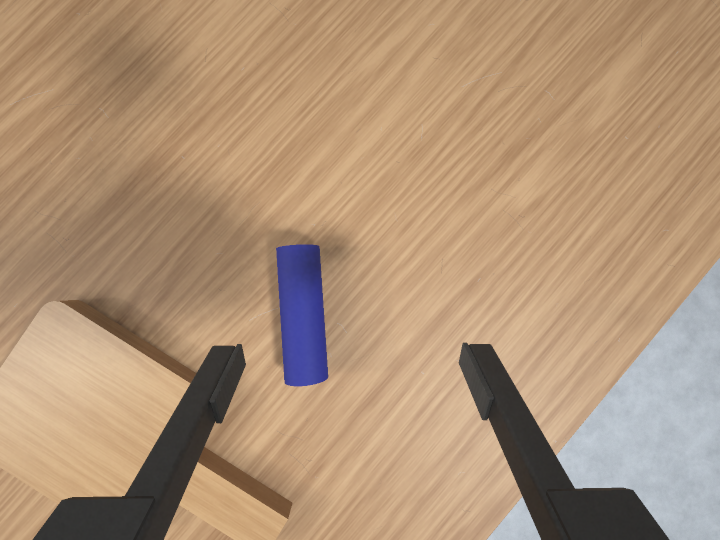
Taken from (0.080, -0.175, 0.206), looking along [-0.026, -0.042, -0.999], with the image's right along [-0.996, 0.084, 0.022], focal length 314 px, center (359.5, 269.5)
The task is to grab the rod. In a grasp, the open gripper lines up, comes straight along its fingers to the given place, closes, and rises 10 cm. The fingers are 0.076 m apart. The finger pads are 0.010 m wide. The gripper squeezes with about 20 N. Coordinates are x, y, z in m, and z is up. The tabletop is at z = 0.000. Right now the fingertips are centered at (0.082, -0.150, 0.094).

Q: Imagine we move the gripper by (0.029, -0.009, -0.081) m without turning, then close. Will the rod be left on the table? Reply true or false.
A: false

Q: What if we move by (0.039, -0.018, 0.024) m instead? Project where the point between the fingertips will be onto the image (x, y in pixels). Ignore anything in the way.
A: (206, 317)

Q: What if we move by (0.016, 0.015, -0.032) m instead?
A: (319, 374)
